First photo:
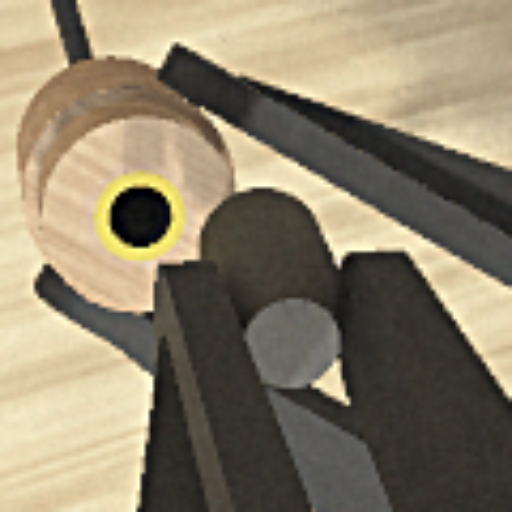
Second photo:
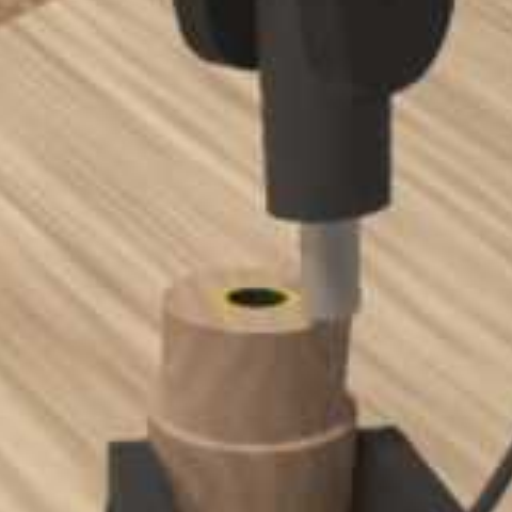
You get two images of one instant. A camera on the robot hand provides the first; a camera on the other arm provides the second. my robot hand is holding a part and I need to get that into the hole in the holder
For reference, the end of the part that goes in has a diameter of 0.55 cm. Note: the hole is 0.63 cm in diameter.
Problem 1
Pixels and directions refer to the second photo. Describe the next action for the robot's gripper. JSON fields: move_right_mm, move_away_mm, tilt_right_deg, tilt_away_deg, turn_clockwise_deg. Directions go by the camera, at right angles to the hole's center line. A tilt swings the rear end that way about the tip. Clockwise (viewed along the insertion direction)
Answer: {"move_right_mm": -7.5, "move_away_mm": 7.4, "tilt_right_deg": 6, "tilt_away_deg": 0, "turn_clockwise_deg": 0}
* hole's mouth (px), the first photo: x=140, y=216
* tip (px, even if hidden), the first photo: x=248, y=213
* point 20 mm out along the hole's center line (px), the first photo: x=162, y=263
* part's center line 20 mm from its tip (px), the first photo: x=270, y=278
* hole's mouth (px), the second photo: x=256, y=298
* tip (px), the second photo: x=331, y=317
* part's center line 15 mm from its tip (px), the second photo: x=327, y=160
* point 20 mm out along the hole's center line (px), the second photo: x=266, y=96
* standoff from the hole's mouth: 1 mm
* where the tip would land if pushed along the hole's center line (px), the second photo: x=331, y=326
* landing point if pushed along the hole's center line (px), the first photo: x=247, y=212
